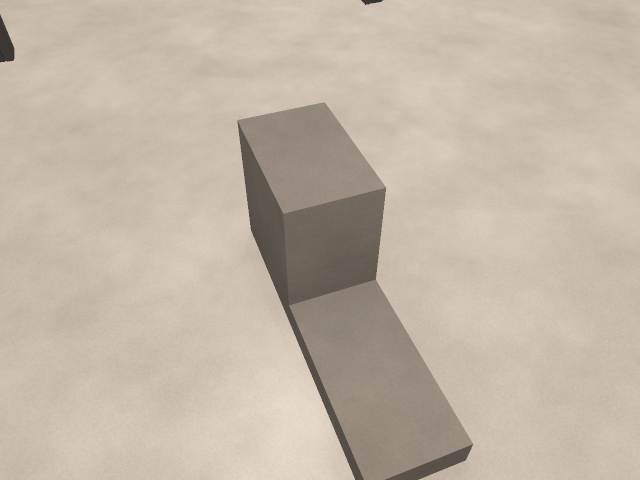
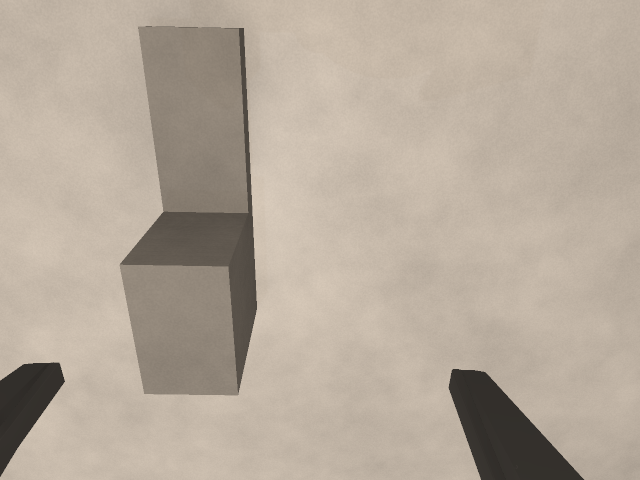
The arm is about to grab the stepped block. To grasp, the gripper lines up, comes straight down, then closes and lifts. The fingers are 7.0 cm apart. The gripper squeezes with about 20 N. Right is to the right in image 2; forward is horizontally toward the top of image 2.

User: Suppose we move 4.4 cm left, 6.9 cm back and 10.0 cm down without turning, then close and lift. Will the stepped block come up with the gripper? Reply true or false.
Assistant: true

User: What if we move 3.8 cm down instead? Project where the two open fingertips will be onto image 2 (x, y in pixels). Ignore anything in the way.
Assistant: [138, 269] and [411, 274]
